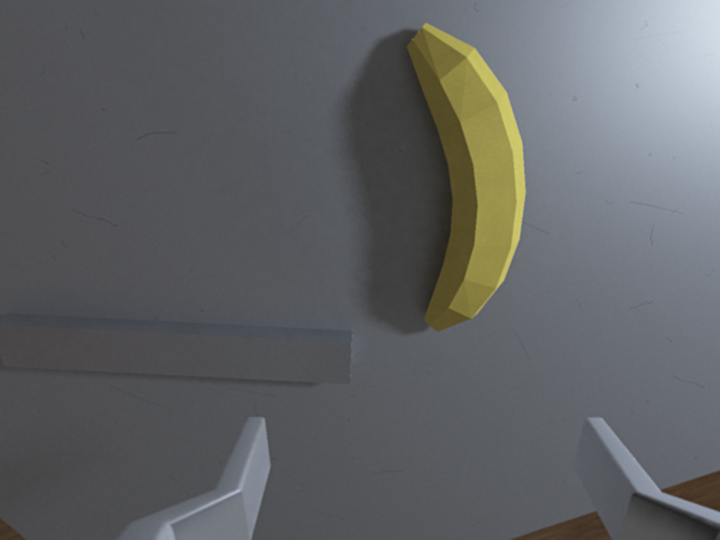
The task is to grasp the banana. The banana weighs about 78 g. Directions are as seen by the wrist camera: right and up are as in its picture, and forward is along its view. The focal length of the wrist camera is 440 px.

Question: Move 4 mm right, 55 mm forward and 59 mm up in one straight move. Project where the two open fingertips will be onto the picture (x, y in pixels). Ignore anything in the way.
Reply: (302, 258) and (523, 256)

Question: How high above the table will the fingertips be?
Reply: 39 mm

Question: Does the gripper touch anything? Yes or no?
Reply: No
